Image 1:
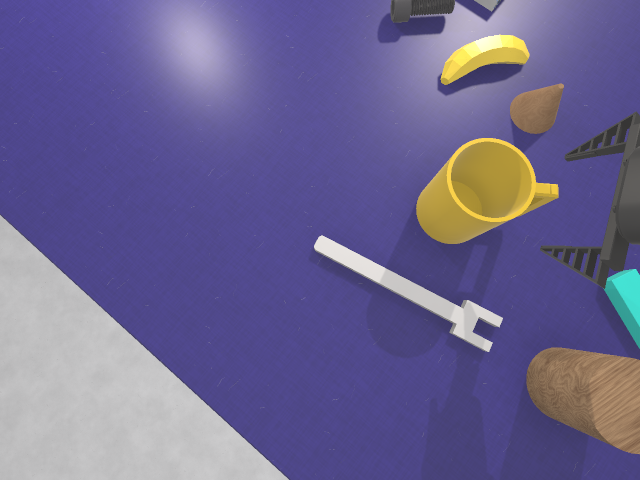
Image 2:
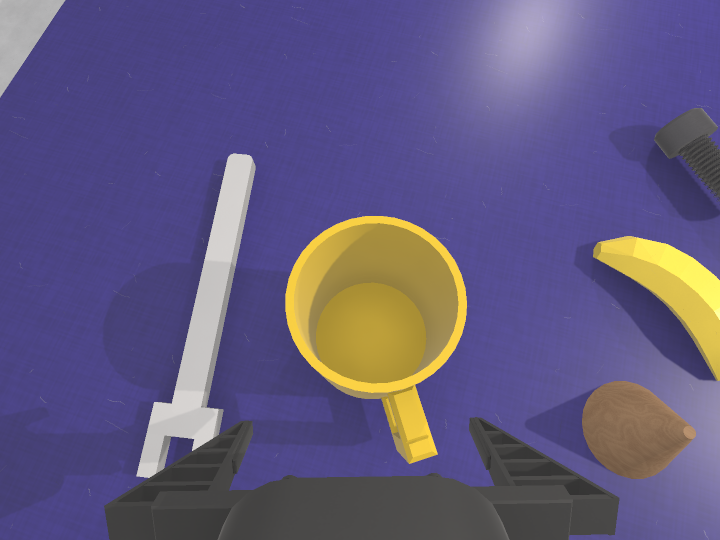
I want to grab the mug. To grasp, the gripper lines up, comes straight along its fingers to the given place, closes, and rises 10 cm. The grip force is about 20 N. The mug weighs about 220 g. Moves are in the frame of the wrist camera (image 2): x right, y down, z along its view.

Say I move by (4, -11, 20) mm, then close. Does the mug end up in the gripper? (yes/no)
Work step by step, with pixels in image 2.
Open fingertips: (274, 382) and (466, 379)
Their height above the table: 92 mm
Way in: clear.
The fingers overlap it by 7 mm from their tips.
They only catch its edge, so the first finger pushes it aside.
Answer: no

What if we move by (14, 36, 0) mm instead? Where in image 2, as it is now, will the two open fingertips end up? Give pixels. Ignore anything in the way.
(291, 530) and (507, 527)

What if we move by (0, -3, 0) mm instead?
(253, 418) and (469, 414)
